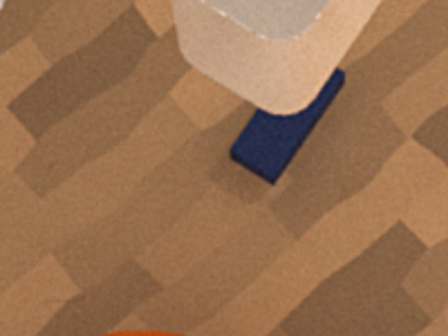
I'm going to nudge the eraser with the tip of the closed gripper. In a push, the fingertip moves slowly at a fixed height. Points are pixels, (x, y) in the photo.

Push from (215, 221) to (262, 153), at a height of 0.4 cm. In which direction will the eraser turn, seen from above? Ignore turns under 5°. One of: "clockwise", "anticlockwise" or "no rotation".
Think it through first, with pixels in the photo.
In the photo, it goes mostly up.
The center of mass is at (287, 115).
The push's line passes through the center of mass.
Pushing up, through the center of mass, slides it with almost no turn.
Answer: no rotation
